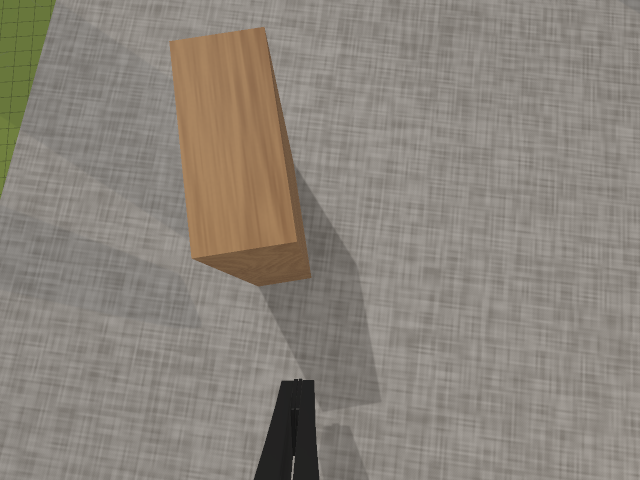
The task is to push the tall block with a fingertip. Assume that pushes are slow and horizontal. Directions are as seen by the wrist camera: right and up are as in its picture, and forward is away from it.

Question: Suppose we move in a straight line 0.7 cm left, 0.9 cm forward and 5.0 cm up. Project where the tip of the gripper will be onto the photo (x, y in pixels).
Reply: [280, 256]

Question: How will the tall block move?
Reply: It slides along with almost no turn.

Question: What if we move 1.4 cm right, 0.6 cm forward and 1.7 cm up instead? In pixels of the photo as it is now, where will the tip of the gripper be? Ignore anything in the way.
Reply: [339, 347]
